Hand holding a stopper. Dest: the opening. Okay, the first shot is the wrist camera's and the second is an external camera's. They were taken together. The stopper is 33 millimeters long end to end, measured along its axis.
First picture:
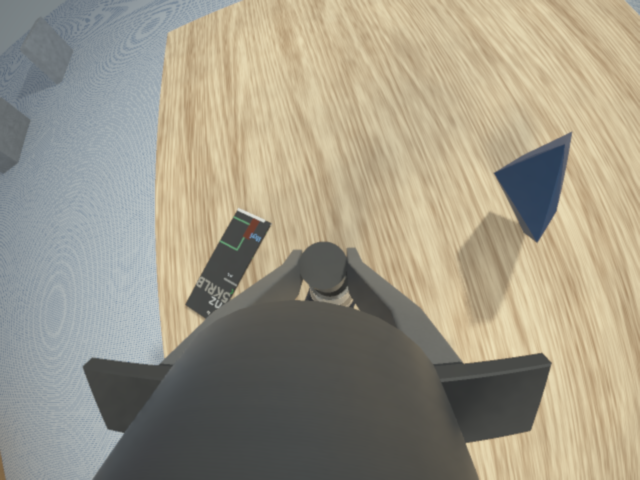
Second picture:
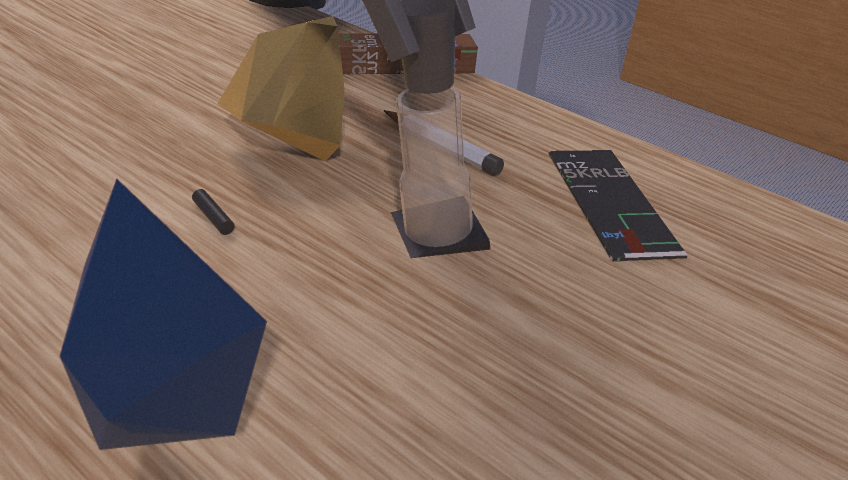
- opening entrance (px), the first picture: [330, 277]
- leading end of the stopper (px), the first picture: [327, 275]
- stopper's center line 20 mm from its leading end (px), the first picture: [325, 269]
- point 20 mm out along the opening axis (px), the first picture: [328, 271]
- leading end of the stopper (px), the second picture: [430, 83]
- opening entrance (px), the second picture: [428, 97]
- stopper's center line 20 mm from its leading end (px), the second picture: [426, 37]
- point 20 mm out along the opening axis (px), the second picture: [424, 53]
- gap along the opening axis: 6.4 mm
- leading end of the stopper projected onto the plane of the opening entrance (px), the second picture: [431, 96]
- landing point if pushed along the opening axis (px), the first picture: [328, 277]

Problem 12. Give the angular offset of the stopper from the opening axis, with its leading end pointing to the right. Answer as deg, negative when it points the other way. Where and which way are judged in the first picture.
1

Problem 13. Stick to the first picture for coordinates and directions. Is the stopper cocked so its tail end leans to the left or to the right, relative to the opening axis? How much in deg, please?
left, 1°

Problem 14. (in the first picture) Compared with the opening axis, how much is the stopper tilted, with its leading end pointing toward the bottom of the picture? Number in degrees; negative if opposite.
-1
